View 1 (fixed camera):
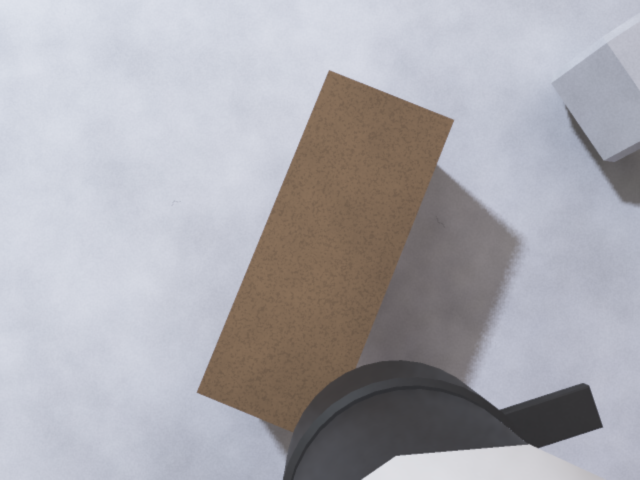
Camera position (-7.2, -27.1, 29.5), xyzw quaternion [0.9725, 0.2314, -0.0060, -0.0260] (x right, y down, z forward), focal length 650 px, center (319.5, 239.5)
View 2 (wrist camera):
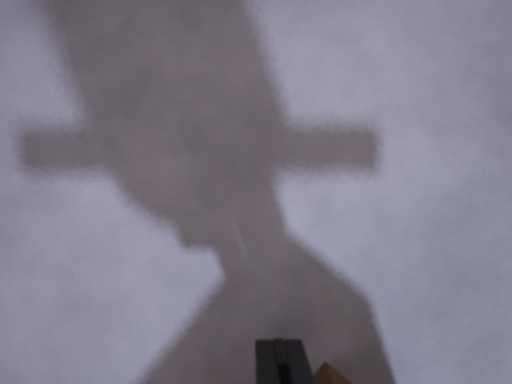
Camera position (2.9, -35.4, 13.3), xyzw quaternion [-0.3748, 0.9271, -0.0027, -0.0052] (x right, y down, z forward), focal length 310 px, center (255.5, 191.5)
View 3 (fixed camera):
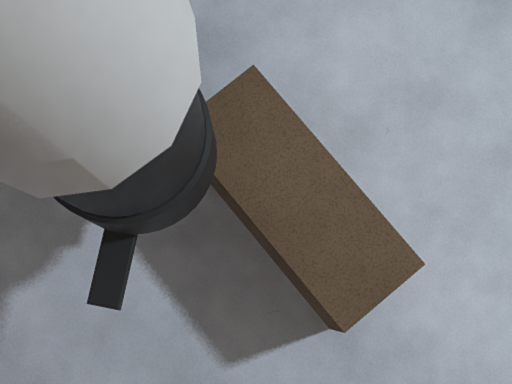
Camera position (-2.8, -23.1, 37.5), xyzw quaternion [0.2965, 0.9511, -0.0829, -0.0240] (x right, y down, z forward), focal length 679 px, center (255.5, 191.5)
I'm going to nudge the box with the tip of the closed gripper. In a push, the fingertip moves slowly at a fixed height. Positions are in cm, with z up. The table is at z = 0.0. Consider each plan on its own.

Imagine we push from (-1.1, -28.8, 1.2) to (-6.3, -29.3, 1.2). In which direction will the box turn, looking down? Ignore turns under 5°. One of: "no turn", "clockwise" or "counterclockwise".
clockwise

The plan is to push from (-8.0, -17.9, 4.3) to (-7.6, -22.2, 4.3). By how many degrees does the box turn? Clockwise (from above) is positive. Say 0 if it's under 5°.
0

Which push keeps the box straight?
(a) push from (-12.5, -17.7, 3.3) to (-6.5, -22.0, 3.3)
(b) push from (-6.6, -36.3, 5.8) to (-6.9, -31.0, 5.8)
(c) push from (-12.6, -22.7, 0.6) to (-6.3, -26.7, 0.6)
(b)

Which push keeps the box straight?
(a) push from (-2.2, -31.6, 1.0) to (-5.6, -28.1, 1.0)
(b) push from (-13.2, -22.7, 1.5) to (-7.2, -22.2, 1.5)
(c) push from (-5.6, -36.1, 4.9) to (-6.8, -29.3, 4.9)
(c)
